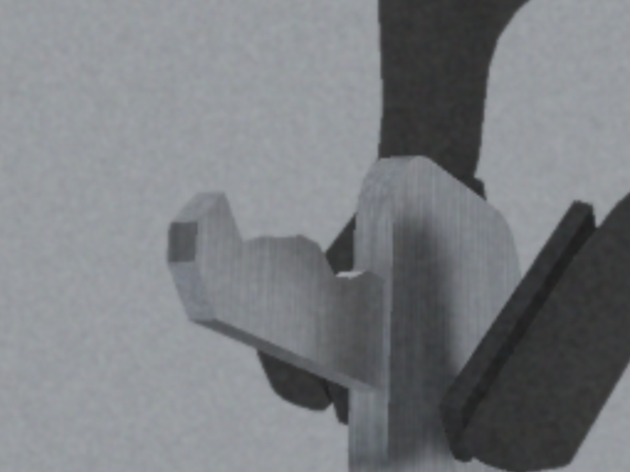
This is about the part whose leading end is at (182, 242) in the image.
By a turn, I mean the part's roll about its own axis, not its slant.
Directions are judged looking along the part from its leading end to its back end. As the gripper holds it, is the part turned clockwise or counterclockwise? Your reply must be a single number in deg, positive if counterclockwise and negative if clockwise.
16.8
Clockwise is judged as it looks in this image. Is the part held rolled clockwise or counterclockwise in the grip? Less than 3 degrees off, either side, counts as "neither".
counterclockwise
